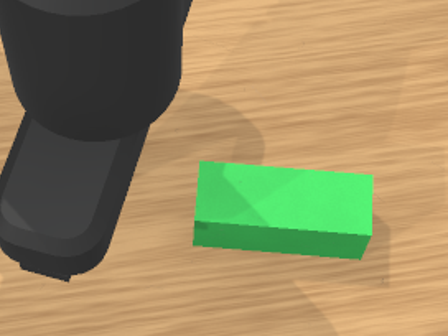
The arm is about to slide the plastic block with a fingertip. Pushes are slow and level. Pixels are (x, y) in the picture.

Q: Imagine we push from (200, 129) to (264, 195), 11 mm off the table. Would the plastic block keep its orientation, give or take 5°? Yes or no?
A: No
